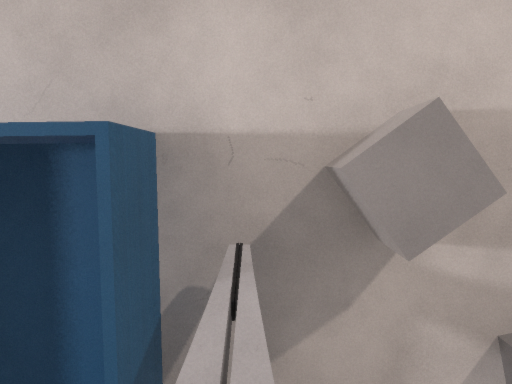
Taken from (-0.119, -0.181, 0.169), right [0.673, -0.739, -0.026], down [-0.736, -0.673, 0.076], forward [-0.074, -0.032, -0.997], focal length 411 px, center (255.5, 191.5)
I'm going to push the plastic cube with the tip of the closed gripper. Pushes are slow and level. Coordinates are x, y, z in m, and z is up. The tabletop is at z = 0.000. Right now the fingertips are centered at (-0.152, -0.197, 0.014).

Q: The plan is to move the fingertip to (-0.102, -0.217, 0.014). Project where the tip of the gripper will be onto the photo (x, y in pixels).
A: (368, 191)

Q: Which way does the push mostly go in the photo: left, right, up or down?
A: right

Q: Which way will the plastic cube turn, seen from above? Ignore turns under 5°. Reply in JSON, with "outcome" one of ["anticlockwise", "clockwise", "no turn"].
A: {"outcome": "no turn"}

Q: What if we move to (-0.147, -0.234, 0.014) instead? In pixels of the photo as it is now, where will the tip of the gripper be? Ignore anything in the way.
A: (318, 308)
